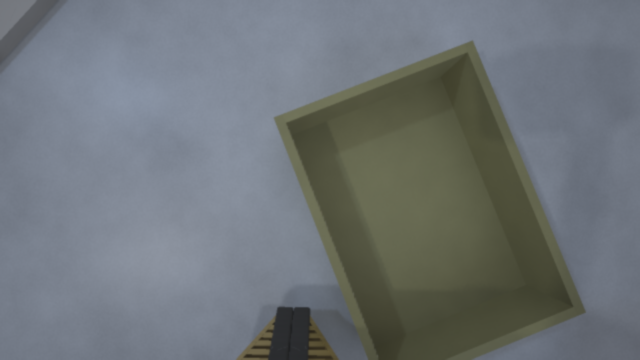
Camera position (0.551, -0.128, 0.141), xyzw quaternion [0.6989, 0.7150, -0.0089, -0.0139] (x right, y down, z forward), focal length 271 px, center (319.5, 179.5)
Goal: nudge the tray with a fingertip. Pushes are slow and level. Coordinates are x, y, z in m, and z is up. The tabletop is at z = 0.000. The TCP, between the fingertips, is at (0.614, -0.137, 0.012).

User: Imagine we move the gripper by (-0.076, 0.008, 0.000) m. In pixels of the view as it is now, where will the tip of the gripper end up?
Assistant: (313, 161)

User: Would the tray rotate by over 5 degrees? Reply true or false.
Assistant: true
